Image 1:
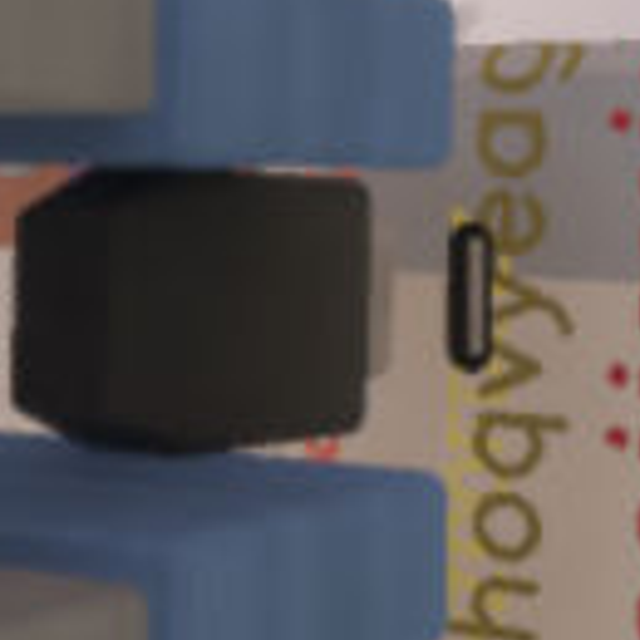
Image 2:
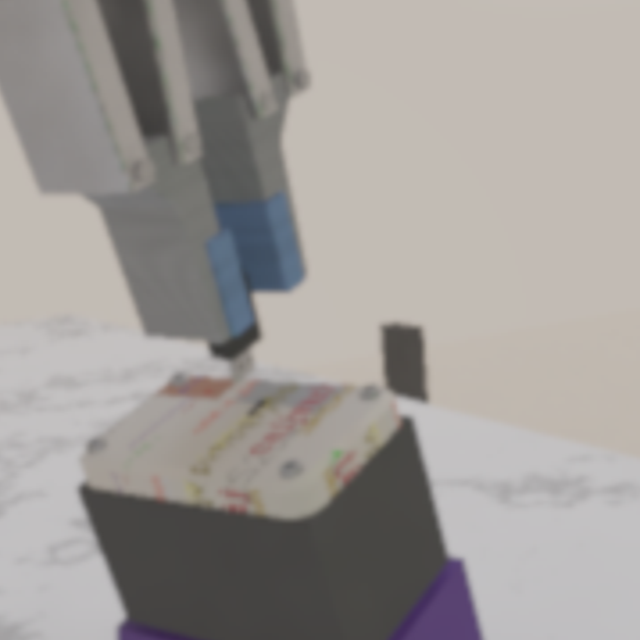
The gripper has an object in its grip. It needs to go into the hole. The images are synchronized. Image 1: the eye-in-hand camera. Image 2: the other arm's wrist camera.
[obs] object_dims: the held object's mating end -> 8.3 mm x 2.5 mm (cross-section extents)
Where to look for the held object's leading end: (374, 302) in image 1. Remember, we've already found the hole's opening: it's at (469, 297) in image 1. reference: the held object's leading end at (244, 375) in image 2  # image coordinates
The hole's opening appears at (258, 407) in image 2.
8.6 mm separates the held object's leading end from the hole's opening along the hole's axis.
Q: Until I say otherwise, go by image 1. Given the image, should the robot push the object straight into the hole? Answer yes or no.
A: No. Shift the object 1.4 mm towards the camera. Then slide it straight in.
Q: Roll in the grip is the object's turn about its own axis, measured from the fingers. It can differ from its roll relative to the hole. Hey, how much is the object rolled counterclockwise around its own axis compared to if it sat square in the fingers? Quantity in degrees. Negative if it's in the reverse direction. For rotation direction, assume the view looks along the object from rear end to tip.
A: 0
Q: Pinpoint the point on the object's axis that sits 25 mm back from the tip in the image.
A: (111, 309)
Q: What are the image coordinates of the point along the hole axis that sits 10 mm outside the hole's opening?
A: (384, 304)
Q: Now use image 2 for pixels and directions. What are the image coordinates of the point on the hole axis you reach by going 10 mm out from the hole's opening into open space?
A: (247, 370)
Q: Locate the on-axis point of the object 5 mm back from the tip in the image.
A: (239, 356)
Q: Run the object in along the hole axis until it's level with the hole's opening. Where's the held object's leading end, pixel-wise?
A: (254, 406)
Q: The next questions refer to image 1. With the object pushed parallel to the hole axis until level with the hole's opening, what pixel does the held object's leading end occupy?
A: (448, 295)
